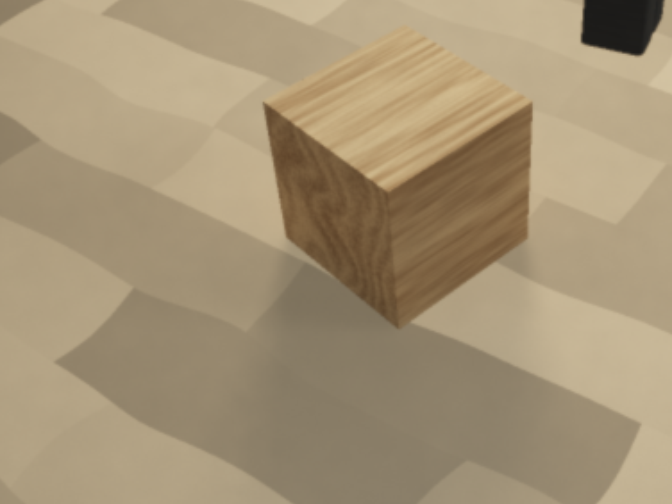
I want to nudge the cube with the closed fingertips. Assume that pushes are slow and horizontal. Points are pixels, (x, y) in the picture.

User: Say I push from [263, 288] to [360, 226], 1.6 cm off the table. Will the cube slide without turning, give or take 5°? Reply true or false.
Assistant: true
